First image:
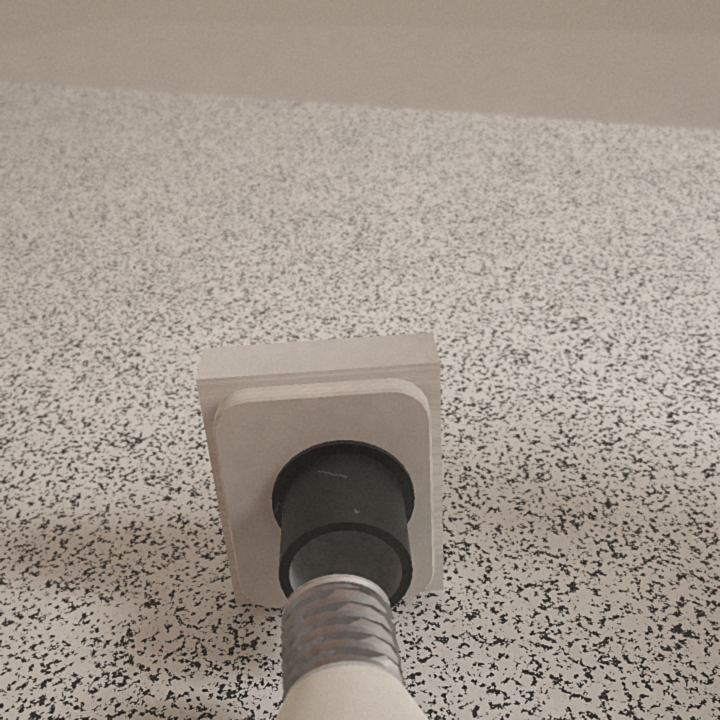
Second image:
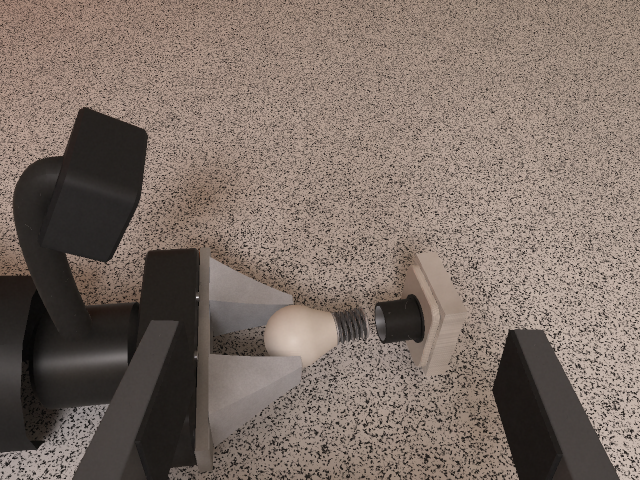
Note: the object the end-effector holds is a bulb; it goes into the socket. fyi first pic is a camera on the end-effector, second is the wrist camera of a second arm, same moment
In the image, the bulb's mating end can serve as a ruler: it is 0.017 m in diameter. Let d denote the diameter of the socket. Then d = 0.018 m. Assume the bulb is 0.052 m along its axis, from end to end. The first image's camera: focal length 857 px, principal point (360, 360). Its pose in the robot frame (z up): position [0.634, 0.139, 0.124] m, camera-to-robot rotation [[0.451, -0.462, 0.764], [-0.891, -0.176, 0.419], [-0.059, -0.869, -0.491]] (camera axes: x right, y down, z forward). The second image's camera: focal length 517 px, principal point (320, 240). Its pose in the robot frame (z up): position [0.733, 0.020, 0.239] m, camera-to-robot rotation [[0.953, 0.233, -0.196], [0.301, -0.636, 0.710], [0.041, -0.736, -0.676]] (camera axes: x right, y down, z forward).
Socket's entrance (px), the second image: (380, 323)
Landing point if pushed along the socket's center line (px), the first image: (335, 574)
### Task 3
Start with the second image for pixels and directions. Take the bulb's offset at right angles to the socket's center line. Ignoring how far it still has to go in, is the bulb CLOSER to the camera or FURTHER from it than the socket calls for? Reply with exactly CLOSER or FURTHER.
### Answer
FURTHER
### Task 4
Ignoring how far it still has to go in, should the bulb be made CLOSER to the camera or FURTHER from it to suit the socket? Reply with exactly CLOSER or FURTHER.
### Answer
CLOSER
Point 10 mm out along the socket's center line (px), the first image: (347, 622)
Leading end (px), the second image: (364, 322)
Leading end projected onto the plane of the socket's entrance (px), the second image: (379, 320)
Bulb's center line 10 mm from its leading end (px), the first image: (341, 665)
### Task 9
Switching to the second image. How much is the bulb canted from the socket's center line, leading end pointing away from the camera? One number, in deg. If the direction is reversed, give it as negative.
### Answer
1
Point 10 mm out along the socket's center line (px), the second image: (361, 325)
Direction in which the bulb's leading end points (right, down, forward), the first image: [-0.10, -0.51, 0.86]
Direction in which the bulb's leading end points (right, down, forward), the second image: [0.97, -0.16, 0.20]
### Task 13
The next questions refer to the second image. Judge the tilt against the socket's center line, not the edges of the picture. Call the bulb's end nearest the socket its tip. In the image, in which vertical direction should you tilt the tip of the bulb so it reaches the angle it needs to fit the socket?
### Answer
Down
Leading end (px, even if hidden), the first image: (336, 612)
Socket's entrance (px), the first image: (345, 574)
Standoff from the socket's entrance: 8 mm
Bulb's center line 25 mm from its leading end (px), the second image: (317, 331)
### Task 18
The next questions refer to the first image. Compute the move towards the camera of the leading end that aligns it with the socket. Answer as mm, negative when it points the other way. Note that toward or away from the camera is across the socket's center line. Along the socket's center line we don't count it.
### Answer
0
